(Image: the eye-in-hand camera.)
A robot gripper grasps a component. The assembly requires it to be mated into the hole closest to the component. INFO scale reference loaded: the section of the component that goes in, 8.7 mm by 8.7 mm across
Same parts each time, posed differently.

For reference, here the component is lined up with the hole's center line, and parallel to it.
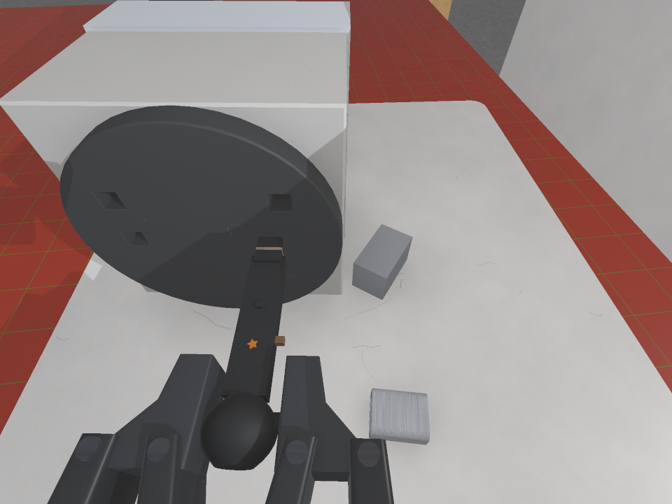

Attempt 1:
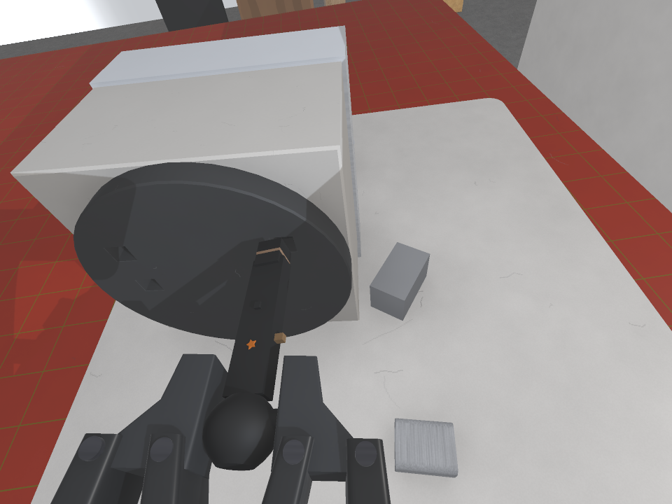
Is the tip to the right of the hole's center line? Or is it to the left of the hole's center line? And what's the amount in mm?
left, 2.8 mm
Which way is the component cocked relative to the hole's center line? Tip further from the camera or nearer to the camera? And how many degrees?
further, 2°
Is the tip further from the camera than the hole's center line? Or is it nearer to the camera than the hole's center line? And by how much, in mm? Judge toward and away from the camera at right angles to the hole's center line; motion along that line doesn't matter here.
nearer, 7.6 mm
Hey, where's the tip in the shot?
[275, 247]
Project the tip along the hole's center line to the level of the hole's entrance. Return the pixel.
[278, 231]

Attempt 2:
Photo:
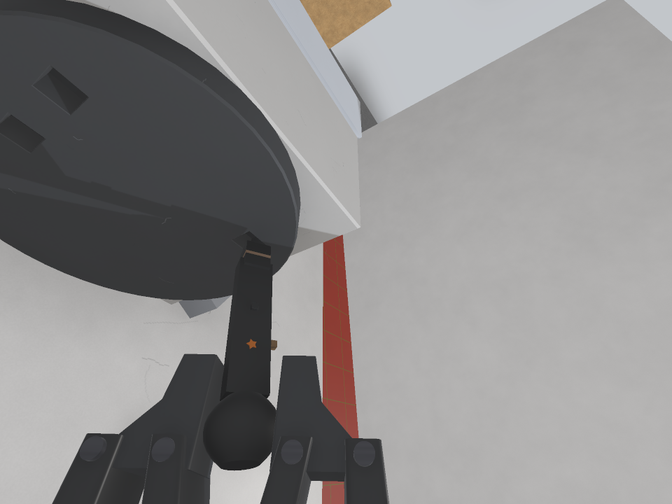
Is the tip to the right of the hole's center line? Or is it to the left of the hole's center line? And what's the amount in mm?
right, 3.0 mm
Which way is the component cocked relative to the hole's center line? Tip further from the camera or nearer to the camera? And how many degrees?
further, 6°
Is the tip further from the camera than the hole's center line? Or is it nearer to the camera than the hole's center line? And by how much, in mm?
nearer, 4.2 mm
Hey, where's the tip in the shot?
[255, 250]
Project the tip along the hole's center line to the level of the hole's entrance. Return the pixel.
[258, 237]
